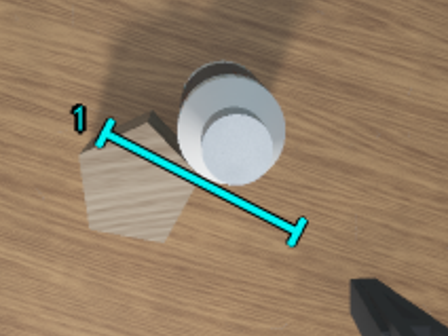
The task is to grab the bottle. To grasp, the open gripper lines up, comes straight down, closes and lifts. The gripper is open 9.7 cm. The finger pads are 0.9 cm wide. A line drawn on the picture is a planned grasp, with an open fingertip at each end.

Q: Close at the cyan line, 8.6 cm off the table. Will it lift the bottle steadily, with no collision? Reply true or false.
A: false
